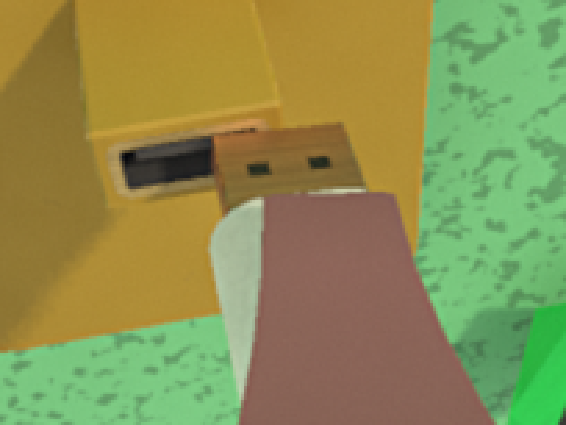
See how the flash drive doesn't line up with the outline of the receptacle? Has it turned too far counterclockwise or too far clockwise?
clockwise
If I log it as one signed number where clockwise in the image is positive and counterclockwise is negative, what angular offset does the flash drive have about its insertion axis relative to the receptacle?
5°
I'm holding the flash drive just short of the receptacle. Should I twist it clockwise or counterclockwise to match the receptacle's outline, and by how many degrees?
Counterclockwise, 5 degrees.
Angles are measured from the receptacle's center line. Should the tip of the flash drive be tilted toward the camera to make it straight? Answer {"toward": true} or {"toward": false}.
{"toward": true}
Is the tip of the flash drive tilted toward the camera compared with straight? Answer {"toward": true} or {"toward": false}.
{"toward": false}
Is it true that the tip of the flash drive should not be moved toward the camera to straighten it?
No
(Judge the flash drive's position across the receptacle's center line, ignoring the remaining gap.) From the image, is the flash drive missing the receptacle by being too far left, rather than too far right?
No
